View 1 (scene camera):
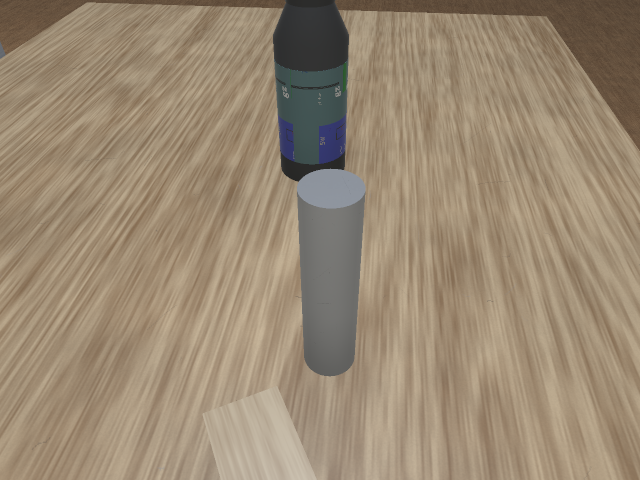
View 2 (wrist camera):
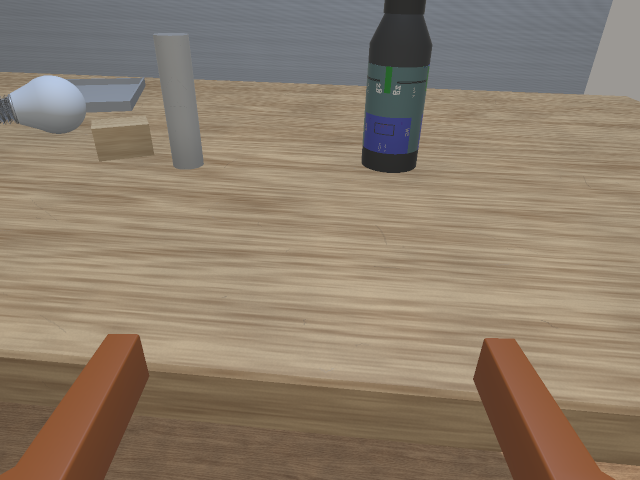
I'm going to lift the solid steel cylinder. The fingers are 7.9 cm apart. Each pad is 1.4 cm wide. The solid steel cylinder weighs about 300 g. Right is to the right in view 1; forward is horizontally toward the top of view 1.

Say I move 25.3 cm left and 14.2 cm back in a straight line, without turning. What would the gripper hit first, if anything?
The solid steel cylinder
